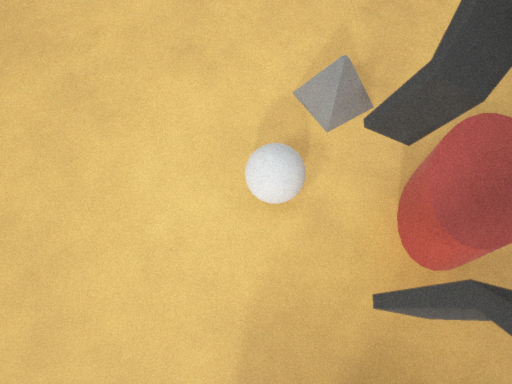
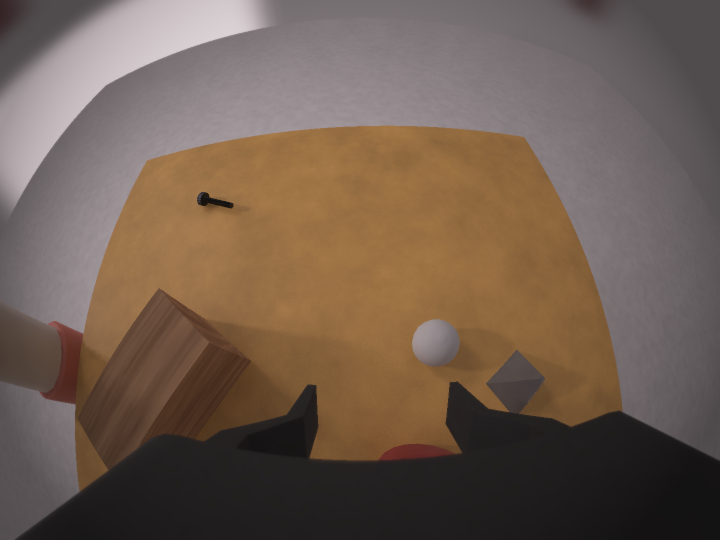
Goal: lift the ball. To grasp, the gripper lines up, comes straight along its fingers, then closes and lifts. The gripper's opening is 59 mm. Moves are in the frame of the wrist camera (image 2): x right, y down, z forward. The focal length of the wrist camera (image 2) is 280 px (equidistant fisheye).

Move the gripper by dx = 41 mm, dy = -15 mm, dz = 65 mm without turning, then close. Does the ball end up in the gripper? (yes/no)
yes

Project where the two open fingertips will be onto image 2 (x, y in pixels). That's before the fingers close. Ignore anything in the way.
(393, 340) and (477, 337)

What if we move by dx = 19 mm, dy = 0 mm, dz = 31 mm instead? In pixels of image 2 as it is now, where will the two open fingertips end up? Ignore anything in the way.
(359, 381) and (462, 376)
